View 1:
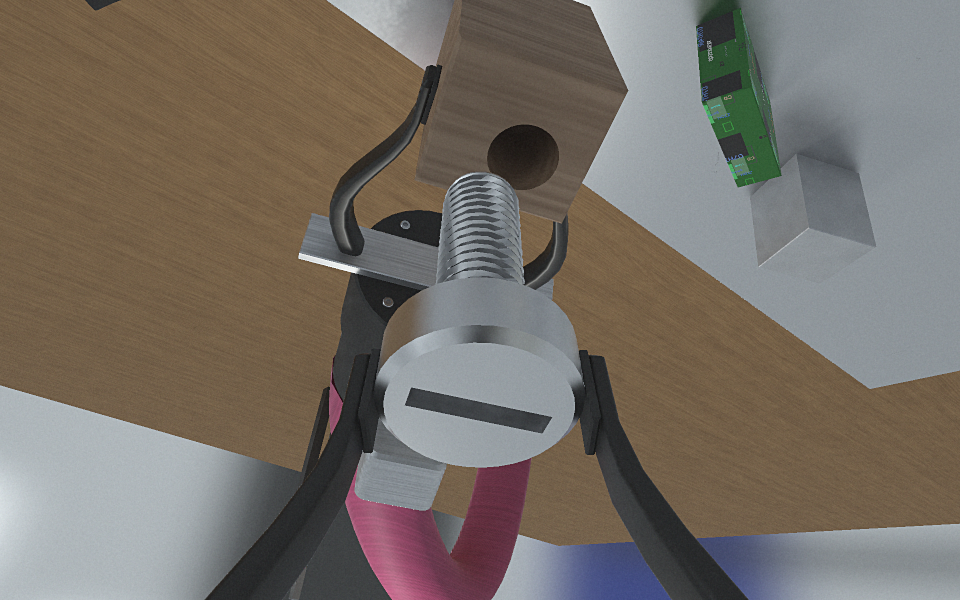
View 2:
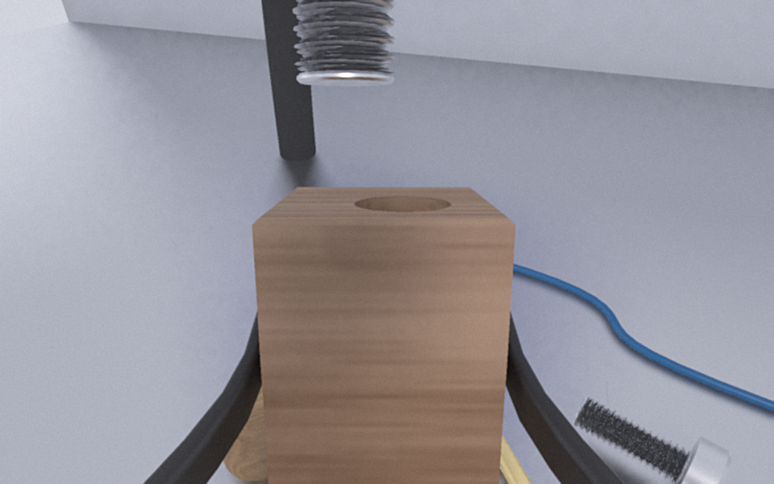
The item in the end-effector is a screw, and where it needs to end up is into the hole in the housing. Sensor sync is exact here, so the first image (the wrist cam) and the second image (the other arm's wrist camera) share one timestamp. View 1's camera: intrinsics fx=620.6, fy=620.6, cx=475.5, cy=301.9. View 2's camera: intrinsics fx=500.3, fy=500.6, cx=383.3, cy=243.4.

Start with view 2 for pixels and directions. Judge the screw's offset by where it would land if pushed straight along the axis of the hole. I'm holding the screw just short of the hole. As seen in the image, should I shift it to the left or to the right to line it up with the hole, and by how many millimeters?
To the right, 12 mm

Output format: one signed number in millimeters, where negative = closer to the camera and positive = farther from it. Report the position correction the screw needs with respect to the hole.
4
